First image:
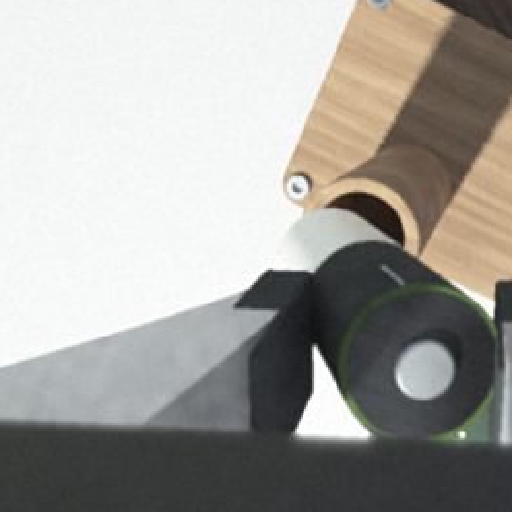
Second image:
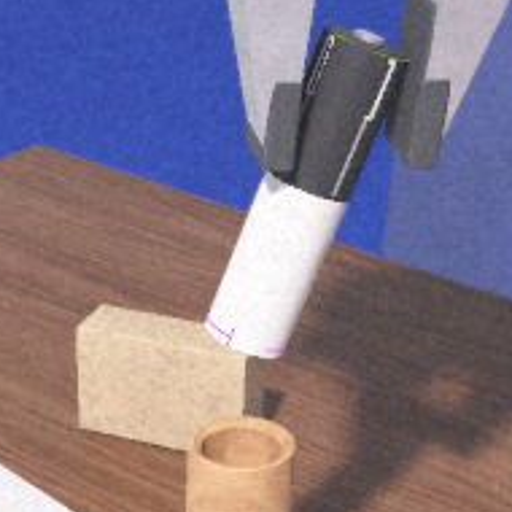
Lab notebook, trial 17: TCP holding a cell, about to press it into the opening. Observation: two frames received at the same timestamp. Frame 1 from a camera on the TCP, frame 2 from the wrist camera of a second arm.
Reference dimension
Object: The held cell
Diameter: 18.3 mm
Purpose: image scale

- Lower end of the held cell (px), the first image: [330, 260]
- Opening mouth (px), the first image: [358, 239]
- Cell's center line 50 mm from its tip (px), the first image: [392, 332]
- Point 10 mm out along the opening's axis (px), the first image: [349, 249]
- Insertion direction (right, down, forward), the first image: [0.05, -0.29, 0.96]
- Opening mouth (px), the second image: [241, 441]
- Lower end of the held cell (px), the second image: [243, 339]
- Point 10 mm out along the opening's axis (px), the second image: [243, 403]
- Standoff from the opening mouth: 25.3 mm
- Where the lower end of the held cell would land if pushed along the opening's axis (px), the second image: [239, 439]
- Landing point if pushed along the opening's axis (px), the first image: [356, 233]

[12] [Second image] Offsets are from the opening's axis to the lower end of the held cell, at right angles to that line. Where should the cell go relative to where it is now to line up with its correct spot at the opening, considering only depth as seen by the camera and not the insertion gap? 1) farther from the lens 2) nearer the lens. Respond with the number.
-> 2

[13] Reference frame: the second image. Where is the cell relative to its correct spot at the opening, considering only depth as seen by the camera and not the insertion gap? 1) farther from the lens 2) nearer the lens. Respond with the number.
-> 1

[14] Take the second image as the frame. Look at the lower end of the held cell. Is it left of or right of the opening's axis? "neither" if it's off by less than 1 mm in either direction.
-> neither

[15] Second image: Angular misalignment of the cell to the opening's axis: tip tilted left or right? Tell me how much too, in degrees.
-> Left, 20°

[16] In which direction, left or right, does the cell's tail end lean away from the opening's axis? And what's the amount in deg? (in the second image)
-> Right, 20°

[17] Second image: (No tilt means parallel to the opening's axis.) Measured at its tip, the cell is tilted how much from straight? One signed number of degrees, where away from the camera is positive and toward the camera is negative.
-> -7°
